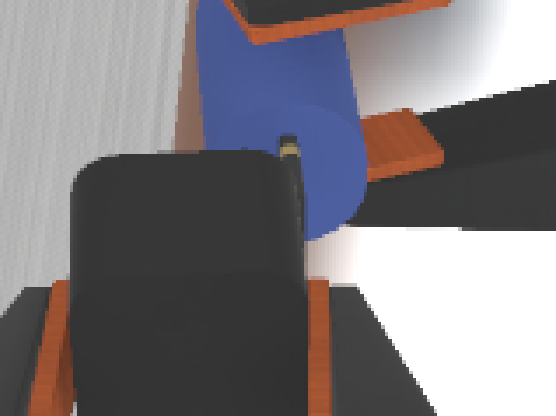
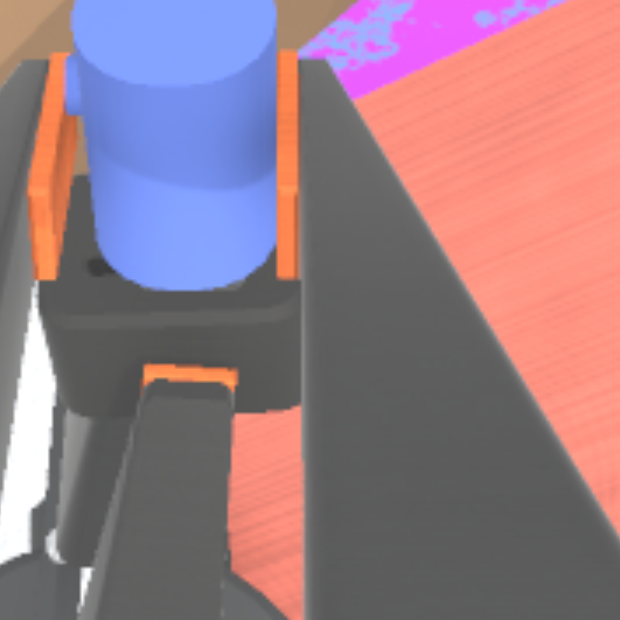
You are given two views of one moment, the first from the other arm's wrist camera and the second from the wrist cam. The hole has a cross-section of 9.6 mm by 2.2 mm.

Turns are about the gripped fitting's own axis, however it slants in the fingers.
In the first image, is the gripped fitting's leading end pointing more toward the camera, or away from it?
Toward
